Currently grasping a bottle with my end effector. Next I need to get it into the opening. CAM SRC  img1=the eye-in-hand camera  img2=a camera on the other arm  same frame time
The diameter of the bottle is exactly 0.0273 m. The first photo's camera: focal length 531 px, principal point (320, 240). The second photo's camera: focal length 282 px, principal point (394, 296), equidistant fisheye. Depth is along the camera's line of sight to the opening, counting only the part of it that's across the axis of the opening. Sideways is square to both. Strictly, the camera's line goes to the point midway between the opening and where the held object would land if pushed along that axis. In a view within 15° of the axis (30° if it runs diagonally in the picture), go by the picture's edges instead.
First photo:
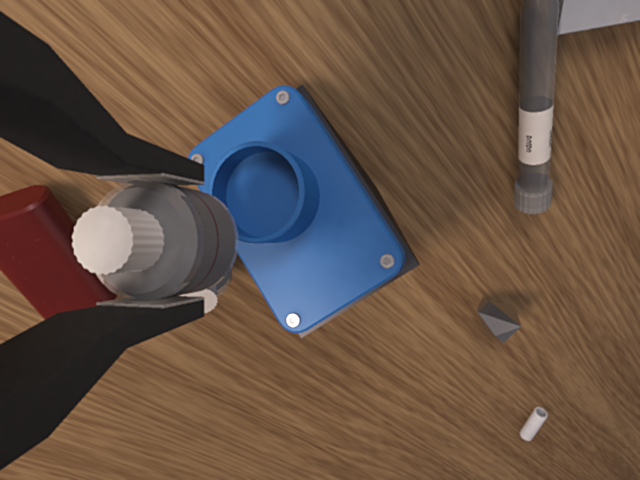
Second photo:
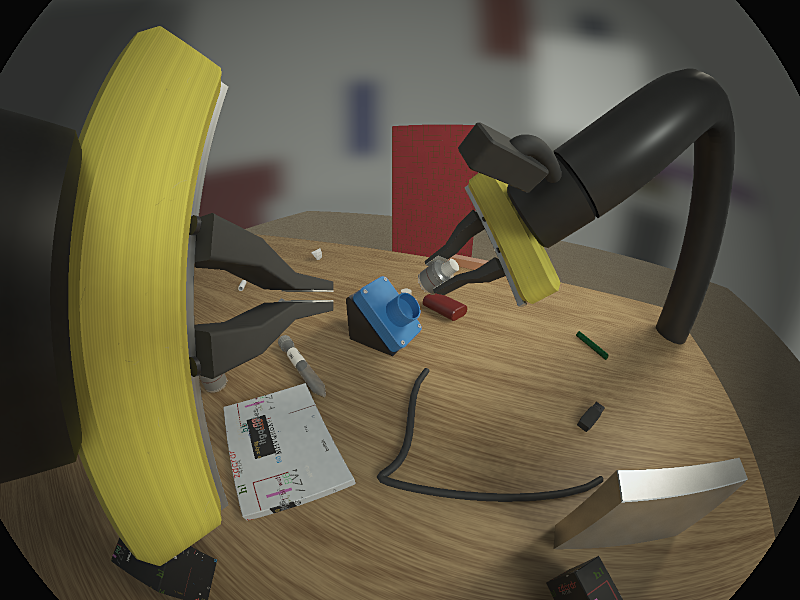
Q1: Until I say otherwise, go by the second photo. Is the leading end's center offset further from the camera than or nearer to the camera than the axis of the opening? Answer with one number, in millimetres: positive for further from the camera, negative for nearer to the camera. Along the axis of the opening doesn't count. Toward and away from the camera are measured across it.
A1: 15.2
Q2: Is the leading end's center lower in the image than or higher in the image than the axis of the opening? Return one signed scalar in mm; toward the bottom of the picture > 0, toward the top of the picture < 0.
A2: -8.8
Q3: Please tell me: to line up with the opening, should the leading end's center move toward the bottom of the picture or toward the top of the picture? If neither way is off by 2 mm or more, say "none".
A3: Down
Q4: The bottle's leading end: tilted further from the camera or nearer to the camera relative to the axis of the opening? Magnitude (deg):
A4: Further, 1°
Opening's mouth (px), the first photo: (254, 192)
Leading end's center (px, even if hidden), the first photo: (193, 241)
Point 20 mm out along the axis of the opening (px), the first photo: (229, 185)
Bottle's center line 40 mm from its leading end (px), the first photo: (102, 240)
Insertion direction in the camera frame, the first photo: [0.23, 0.00, 0.97]
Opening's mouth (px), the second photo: (409, 305)
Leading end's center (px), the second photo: (426, 284)
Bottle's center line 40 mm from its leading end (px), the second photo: (454, 264)
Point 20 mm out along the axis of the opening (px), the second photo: (422, 297)
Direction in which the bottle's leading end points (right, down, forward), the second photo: [-0.60, 0.44, 0.66]
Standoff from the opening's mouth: 23.2 mm
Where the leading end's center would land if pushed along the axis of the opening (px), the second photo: (412, 294)
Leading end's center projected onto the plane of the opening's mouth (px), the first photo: (228, 240)
